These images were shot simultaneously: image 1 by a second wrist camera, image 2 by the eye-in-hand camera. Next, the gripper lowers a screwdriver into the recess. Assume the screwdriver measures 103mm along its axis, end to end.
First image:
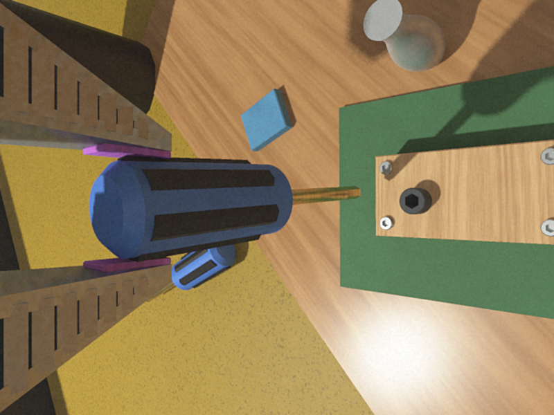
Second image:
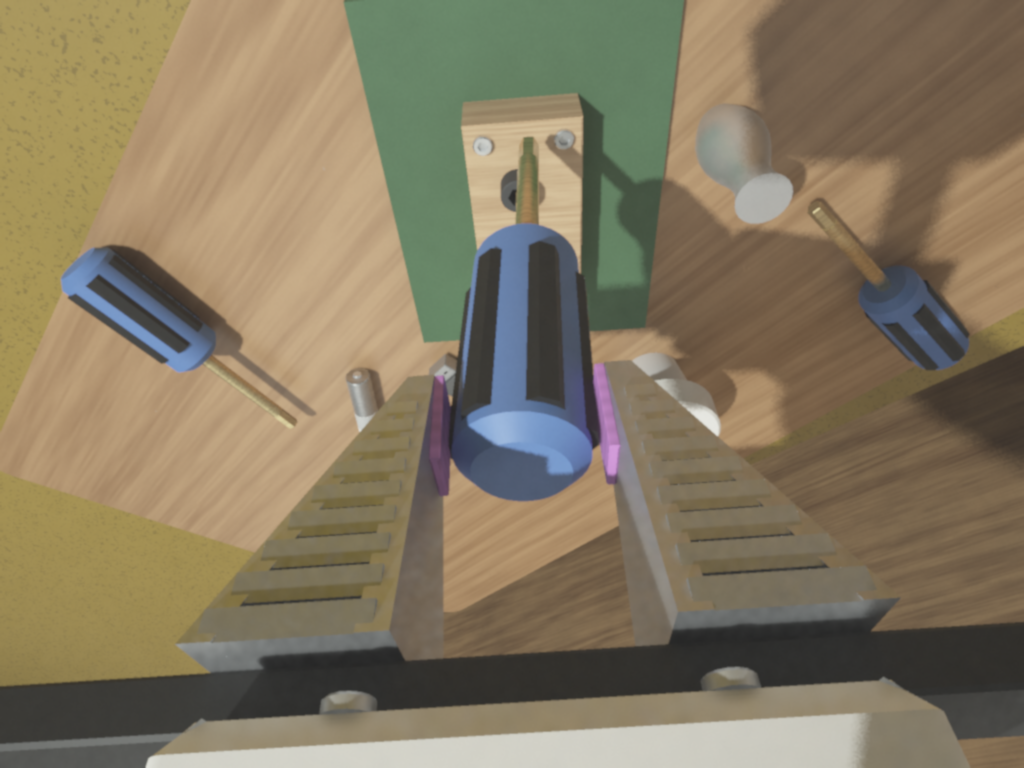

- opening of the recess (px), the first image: x=411, y=201
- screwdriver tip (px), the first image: x=355, y=192
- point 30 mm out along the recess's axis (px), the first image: x=375, y=201
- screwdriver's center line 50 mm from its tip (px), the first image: x=274, y=198
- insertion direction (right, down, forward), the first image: [0.66, -0.01, 0.75]
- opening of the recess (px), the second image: x=518, y=197
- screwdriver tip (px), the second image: x=528, y=144
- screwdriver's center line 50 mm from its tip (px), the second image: x=526, y=257
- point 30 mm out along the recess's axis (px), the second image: x=521, y=257
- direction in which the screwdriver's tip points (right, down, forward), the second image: [0.03, -0.73, 0.69]
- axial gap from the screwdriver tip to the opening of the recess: 7.9 mm
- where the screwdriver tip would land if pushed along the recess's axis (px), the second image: x=527, y=130
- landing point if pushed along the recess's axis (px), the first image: x=365, y=192
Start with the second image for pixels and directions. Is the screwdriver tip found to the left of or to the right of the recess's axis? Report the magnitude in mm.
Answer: right, 4.0 mm
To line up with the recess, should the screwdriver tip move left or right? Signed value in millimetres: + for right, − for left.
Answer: -4.0
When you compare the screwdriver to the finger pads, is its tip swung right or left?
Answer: right
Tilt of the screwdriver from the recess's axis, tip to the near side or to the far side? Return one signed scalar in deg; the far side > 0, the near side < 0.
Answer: 0.0
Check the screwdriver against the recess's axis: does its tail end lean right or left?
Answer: left
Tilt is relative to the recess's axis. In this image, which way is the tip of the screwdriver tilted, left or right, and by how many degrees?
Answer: Right, 3.1 degrees
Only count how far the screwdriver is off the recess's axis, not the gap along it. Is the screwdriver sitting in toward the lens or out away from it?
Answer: in
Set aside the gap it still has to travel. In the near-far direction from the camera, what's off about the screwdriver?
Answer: It's too near the camera.
